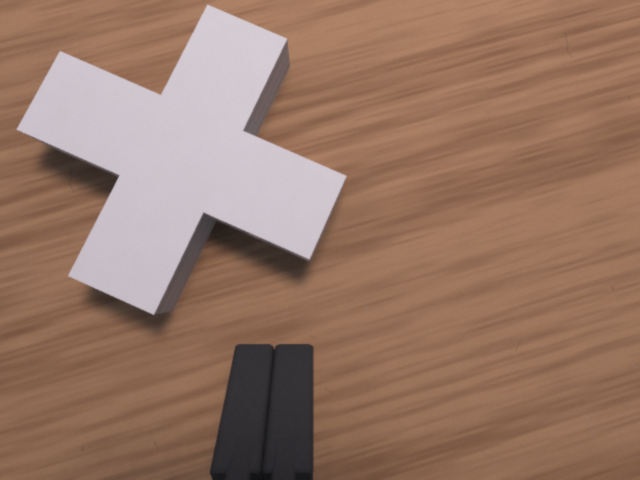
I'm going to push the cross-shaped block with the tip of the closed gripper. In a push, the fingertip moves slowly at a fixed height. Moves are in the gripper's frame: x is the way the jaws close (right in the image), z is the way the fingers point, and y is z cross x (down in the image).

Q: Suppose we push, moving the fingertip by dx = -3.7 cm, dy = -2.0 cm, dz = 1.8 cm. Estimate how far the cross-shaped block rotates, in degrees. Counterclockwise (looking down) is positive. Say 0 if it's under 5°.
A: -20
